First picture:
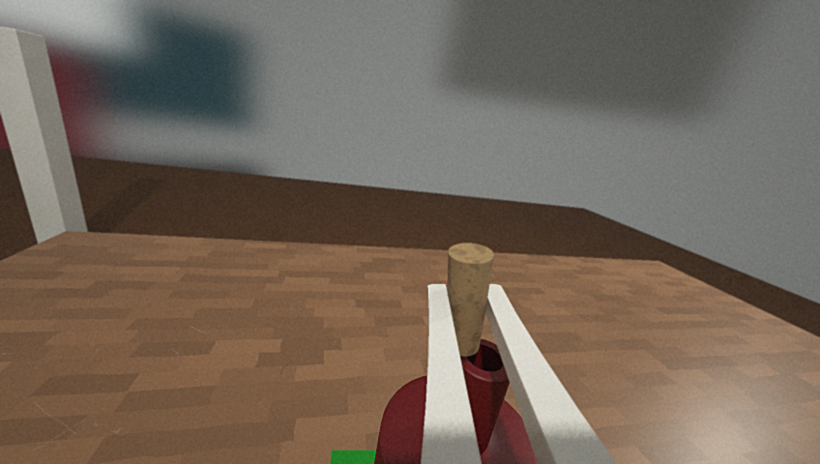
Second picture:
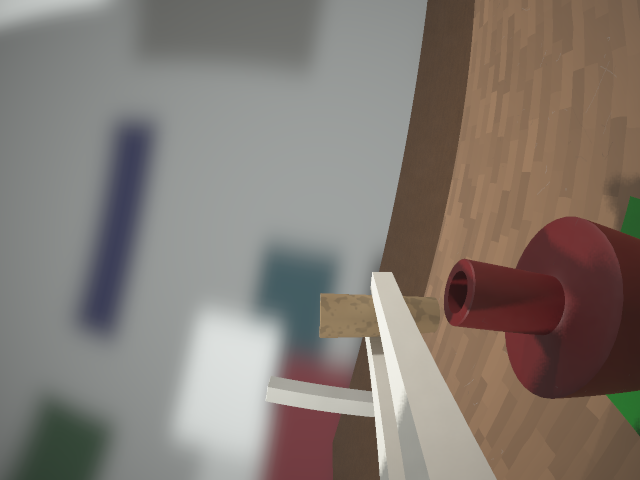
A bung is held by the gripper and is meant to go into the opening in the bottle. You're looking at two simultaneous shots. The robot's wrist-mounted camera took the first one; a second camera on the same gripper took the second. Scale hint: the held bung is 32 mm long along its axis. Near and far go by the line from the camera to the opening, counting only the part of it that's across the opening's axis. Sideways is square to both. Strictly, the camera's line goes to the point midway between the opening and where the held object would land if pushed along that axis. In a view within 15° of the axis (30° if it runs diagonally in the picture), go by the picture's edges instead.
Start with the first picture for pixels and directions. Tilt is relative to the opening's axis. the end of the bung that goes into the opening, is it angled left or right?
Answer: right
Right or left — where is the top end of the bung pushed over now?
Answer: It is pushed over to the left.
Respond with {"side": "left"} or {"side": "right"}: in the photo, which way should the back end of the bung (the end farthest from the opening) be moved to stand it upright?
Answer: {"side": "right"}
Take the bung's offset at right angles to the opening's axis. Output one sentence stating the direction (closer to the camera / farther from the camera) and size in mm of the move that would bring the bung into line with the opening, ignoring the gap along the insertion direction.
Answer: Move it 3.5 mm farther from the camera.
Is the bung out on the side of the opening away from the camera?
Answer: No
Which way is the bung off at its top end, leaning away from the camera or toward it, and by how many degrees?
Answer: Toward the camera, 6°
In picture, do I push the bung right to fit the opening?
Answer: Yes
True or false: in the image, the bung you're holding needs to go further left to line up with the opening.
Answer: False
